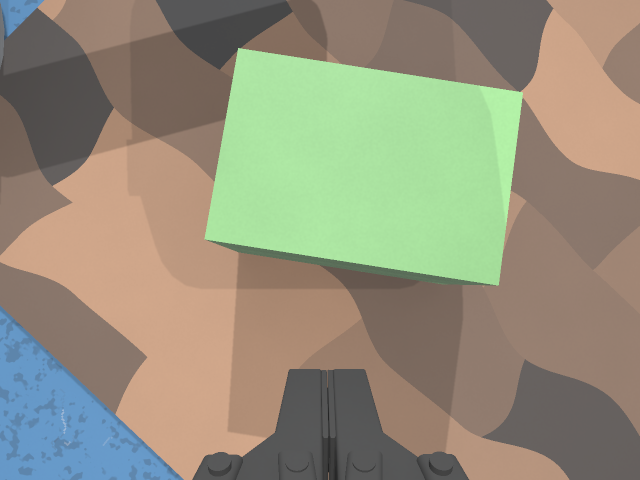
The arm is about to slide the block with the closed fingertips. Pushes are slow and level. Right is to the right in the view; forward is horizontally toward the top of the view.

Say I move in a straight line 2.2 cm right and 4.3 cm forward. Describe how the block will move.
It slides, and turns counterclockwise by about 20° (seen from above).
